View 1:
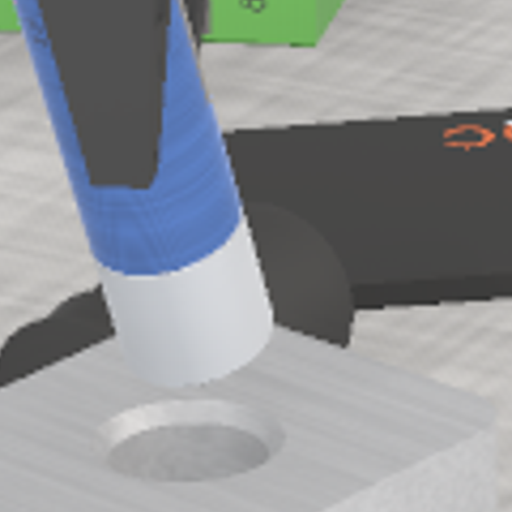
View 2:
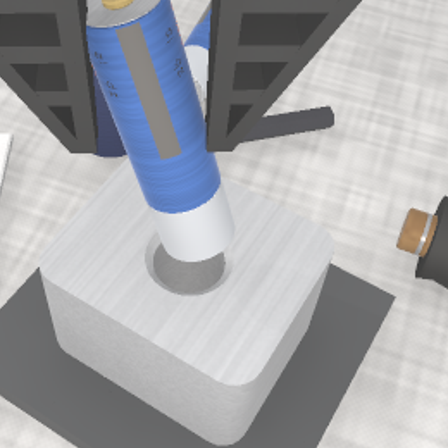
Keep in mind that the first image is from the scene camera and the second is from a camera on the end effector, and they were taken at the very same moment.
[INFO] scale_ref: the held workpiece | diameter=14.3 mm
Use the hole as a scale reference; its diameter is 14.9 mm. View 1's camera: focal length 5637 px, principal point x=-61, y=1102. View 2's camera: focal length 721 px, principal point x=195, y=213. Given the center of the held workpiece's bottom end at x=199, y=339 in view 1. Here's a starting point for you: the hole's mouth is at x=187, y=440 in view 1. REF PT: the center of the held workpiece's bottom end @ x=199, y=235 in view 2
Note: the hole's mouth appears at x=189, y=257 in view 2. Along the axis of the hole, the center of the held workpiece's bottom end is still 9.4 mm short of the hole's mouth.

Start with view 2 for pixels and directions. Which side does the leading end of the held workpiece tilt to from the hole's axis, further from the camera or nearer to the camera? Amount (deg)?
8° nearer
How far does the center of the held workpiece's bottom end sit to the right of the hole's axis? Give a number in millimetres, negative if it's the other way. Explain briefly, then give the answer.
Leading end at x=199, y=235, hole at x=189, y=257
Gap along the axis ≈ 9.4 mm
Pushed straight in, it lands at x=197, y=261
Its miss has a component of 8.0 px to the right
Scale that way ≈ 4.92 px/mm
Offset = 8.0 / 4.92 = 1.6 mm
=> 1.6
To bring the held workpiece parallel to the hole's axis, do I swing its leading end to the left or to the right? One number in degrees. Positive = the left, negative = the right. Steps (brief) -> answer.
Leading end at x=199, y=235
30 mm back along its center line: x=157, y=111
If it were straight, that would be at x=206, y=126
The difference has a component of 51.1 px to the left
At about 6.18 px/mm, that's 51.1 / 6.18 = 8.3 mm
Its back end leans asin(8.3 / 30) = 16° that way, so its leading end points to the right
=> 16
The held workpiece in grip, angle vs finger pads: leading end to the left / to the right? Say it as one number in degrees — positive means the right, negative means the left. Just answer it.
15
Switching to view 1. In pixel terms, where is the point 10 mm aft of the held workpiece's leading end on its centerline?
x=173, y=253
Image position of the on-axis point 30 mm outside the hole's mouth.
x=176, y=134
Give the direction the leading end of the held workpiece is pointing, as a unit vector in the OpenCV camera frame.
[0.27, 0.69, 0.68]
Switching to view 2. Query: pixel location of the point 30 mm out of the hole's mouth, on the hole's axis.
x=194, y=159
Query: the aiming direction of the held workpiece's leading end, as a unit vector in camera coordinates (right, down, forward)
[0.23, 0.70, 0.68]
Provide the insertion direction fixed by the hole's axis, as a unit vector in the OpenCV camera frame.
[-0.04, 0.60, 0.80]
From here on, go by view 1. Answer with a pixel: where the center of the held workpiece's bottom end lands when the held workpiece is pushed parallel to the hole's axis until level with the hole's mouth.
x=202, y=433
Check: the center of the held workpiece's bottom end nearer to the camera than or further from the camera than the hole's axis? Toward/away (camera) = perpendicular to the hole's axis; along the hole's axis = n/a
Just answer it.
further
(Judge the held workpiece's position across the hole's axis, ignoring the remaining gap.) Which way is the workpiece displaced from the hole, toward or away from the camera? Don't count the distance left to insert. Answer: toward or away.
away
